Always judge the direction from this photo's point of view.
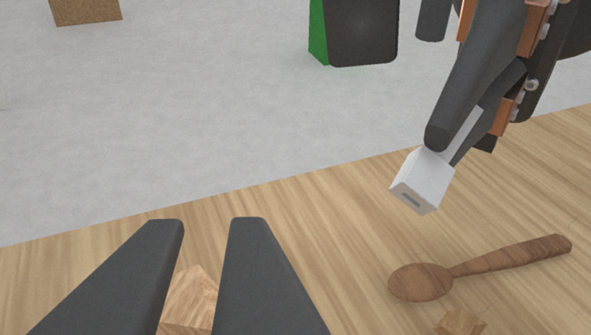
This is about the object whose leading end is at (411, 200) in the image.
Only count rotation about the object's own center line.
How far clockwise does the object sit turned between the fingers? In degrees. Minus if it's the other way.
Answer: 31
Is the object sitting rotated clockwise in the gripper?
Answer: Yes
